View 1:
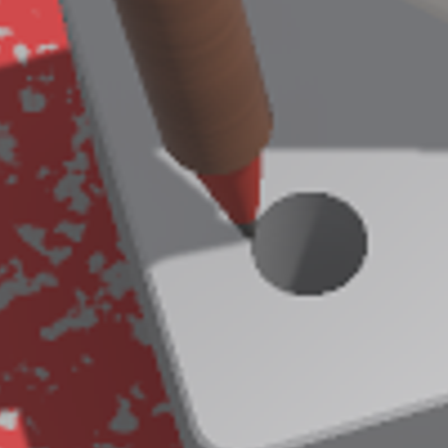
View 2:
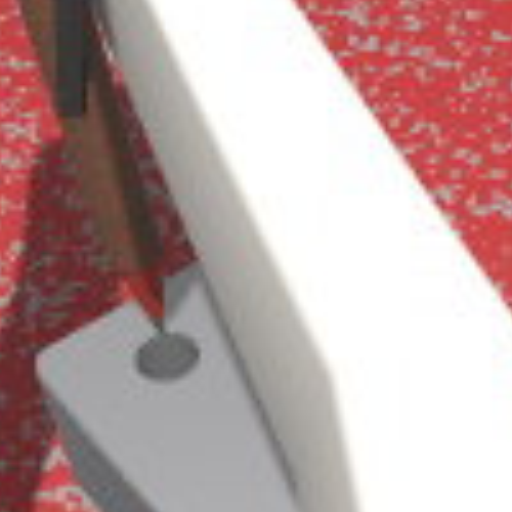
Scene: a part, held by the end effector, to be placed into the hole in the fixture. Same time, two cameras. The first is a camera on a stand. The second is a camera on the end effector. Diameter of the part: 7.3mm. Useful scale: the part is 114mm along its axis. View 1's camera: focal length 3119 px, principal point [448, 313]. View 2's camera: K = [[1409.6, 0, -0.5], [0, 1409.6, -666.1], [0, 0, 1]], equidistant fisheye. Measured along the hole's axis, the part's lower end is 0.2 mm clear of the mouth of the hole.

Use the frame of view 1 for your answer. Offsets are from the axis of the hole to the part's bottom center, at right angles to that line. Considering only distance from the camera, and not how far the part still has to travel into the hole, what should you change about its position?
Move it closer to the camera
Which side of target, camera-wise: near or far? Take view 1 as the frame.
Far.
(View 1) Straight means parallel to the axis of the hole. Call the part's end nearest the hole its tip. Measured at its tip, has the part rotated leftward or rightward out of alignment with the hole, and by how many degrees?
Rightward, 3.6°
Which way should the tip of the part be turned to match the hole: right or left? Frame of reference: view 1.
Left
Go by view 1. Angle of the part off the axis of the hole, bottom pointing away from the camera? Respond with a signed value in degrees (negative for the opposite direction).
2.2
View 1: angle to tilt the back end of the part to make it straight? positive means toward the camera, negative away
-2.2°
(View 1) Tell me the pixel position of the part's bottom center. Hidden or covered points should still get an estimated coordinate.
[250, 235]
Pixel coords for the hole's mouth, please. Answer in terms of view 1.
[309, 243]
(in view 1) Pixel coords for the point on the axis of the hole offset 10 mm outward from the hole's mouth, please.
[301, 174]
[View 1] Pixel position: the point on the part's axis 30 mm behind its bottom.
[187, 30]
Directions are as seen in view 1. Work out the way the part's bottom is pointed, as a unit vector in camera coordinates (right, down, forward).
[0.07, 0.39, 0.92]
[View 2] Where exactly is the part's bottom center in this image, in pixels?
[162, 332]
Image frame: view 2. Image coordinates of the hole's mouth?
[167, 357]
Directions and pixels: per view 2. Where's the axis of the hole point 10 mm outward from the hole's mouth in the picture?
[156, 313]
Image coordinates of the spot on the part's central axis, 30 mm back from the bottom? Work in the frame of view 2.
[112, 181]
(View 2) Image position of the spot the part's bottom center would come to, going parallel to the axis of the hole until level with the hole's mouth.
[162, 333]
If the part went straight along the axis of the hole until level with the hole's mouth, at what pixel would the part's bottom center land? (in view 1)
[250, 236]
